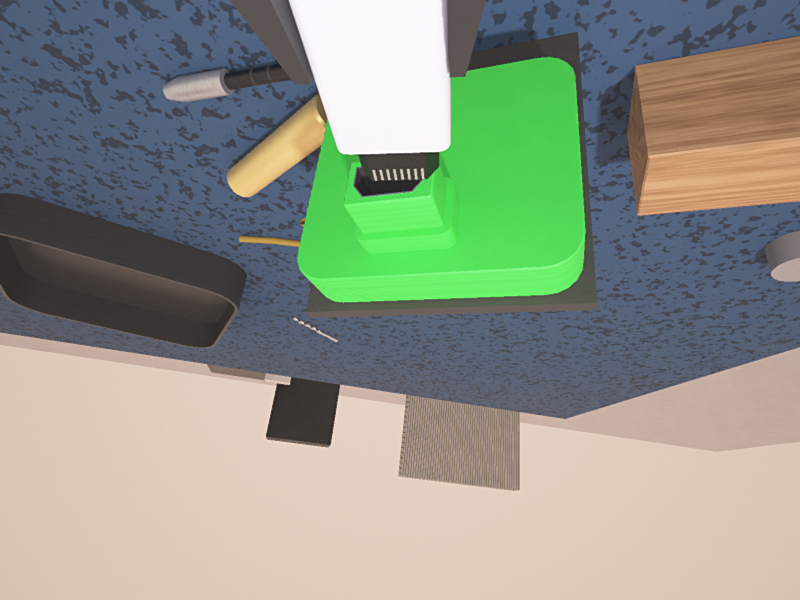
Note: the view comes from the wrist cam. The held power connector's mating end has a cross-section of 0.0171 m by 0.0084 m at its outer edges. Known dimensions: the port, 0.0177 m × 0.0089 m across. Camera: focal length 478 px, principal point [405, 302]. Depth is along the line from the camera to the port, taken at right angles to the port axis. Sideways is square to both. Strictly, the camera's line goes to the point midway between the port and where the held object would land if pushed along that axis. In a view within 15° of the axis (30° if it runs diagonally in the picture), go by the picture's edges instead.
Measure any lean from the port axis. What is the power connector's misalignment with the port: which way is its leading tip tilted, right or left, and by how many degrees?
Left, 10 degrees
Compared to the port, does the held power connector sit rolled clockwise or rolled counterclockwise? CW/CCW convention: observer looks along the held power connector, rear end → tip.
counterclockwise
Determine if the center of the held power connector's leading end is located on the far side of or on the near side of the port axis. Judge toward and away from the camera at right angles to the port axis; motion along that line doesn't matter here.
near side
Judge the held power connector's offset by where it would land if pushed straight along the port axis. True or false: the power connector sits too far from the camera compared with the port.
False
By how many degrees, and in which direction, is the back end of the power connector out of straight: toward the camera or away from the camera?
7°, toward the camera
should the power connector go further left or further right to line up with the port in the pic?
further left
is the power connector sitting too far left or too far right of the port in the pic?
too far right
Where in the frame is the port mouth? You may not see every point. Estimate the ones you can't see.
[388, 178]
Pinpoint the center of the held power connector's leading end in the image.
[400, 165]
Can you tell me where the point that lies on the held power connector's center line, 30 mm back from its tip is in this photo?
[381, 46]
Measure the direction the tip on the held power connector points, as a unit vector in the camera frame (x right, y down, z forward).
[0.10, 0.39, 0.92]
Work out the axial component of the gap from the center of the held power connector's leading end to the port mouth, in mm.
7.0 mm
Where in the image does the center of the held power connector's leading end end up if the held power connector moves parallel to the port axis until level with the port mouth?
[409, 185]
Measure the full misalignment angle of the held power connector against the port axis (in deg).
12 degrees
